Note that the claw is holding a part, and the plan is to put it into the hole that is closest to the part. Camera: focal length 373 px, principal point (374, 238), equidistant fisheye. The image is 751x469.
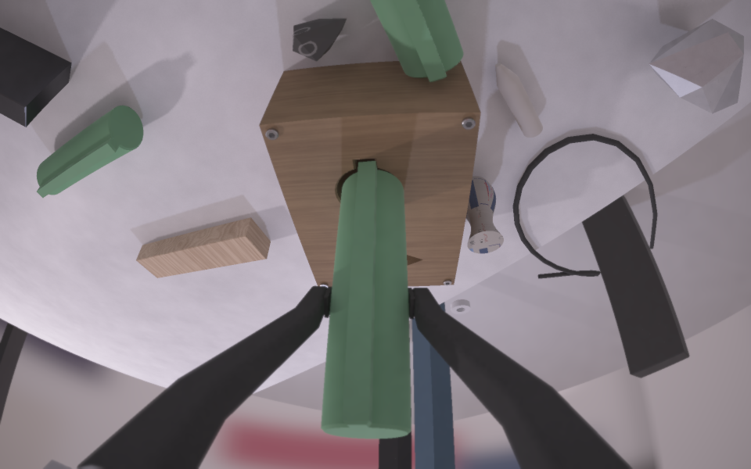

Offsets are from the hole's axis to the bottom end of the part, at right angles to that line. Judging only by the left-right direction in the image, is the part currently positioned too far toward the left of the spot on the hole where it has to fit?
No

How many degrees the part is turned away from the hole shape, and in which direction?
3° counterclockwise

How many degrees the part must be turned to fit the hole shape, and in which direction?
3° clockwise

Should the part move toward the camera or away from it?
away
